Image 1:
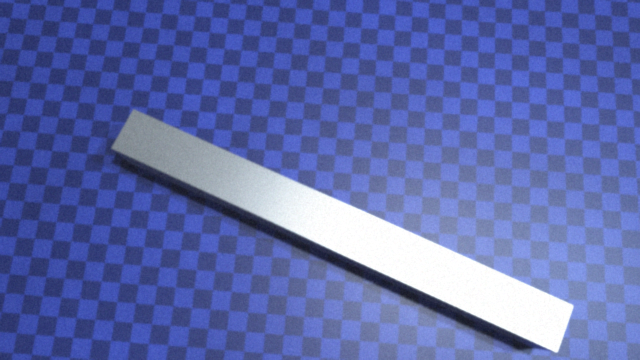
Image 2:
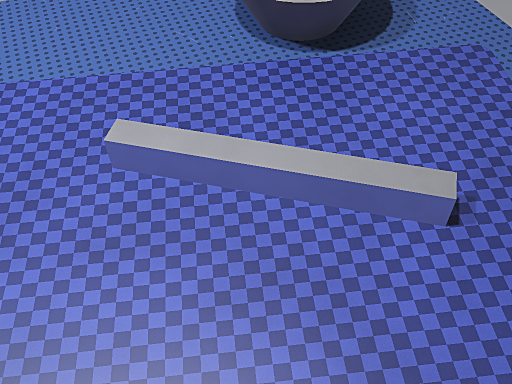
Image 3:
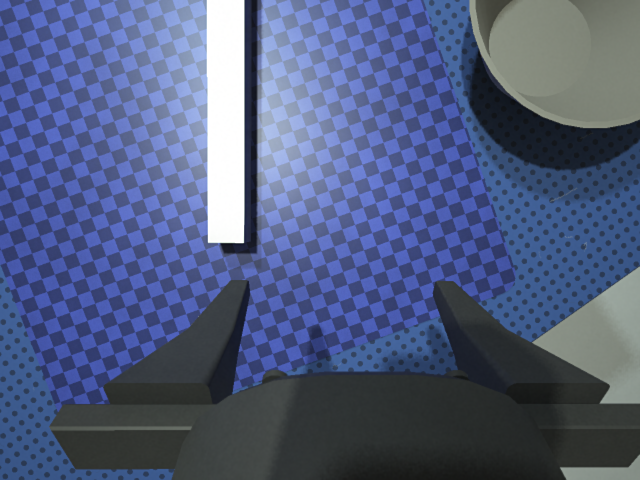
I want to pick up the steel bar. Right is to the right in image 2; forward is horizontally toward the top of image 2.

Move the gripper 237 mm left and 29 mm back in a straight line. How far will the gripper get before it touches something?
All the way
